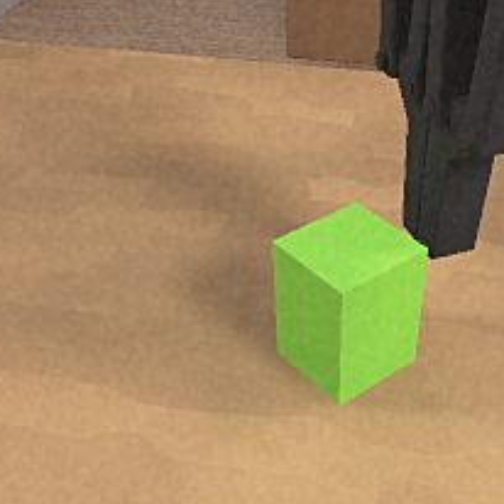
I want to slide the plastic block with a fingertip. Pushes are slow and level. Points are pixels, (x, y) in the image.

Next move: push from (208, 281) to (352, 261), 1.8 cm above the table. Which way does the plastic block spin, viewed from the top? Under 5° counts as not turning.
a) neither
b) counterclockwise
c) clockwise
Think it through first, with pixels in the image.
In the image, it goes mostly right.
The center of mass is at (347, 303).
The push's line passes above the center of mass.
Pushing right, above the center of mass, turns it clockwise.
Answer: c
